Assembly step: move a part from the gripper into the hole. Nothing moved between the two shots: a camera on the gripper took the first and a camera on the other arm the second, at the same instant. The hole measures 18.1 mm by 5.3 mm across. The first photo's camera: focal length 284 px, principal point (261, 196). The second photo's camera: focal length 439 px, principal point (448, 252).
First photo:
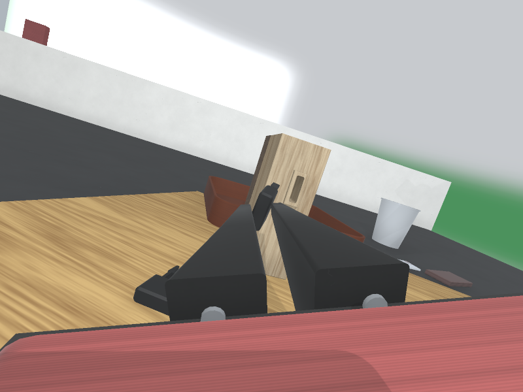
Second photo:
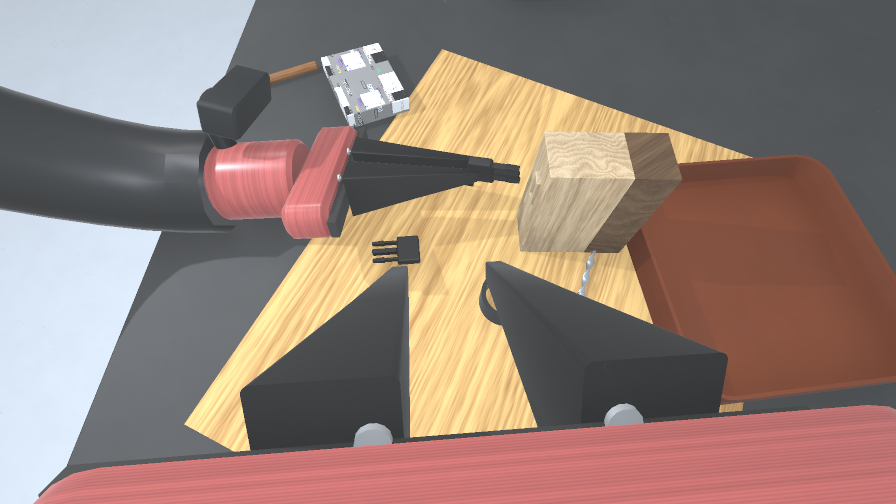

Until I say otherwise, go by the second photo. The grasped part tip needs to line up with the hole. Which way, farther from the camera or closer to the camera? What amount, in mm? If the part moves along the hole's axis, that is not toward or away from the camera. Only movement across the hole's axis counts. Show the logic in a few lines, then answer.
The second photo: leading end at (519, 174), hole at (532, 188)
The first photo: leading end at (272, 194), hole at (296, 189)
Let g be the gap along the axis, d the offset away from the second photo's camera, and s the offset downward in the second photo
s ≈ -8.5 mm
In the second photo it looks 8.9 mm out along the axis: 0.97 g + 0.22 d = 8.9
In the first photo it looks 11.0 mm across the axis (down is positive): 0.94 d + 0.35 s = 11.0
Solving: g = 5.8 mm, d = 14.9 mm
Answer: Closer, 14.9 mm

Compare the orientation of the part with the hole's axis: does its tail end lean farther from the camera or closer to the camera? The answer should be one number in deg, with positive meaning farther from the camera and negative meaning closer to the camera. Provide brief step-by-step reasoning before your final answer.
If it were straight, the part would be seen about 79° from end-on
It's seen about 98° from end-on
Its tail end leans 98 - 79 = 19° farther from the camera, so its leading end points closer to the camera
Answer: 19

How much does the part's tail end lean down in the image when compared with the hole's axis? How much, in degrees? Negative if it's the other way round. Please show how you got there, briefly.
Leading end at (519, 174)
30 mm back along its center line: (476, 169)
If it were straight, that would be at (475, 174)
The difference has a component of 5.5 px up in the image
At about 1.48 px/mm, that's 5.5 / 1.48 = 3.7 mm
Its tail end leans asin(3.7 / 30) = 7° that way, so its leading end points down in the image
Answer: -7

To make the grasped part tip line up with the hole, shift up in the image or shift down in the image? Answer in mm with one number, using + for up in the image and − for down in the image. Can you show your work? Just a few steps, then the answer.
Leading end at (519, 174), hole at (532, 188)
Gap along the axis ≈ 5.8 mm
Pushed straight in, it lands at (527, 175)
Its miss has a component of 13.0 px up in the image
Scale that way ≈ 1.53 px/mm
Offset = 13.0 / 1.53 = 8.5 mm
Answer: -8.5

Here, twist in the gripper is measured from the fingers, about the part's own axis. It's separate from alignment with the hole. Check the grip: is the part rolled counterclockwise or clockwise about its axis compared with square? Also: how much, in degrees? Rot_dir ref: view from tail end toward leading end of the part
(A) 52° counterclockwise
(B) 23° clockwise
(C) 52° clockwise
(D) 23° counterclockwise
B
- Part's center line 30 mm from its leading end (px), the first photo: (261, 209)
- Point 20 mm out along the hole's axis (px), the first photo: (304, 194)
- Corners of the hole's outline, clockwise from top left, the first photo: (297, 175), (304, 177), (295, 203), (288, 201)
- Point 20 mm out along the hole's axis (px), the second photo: (501, 187)
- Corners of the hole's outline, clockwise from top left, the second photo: (534, 176), (535, 183), (529, 199), (529, 192)
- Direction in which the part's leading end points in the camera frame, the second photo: [0.95, 0.18, -0.26]
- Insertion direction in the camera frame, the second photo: [1.00, 0.01, 0.04]
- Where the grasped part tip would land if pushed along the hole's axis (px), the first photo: (270, 193)

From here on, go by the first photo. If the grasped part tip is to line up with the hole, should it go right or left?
Right

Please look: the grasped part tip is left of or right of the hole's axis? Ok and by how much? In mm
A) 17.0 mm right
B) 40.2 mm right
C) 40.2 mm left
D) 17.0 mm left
D
